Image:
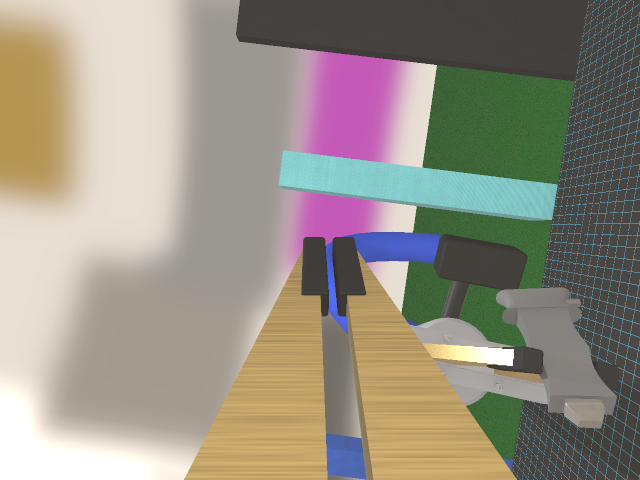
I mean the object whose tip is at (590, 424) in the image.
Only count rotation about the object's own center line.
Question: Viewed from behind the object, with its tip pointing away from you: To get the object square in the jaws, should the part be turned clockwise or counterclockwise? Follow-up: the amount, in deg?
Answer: counterclockwise, 17°
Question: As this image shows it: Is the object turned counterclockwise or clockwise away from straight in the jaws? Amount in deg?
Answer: counterclockwise, 17°
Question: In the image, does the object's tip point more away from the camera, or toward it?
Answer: toward
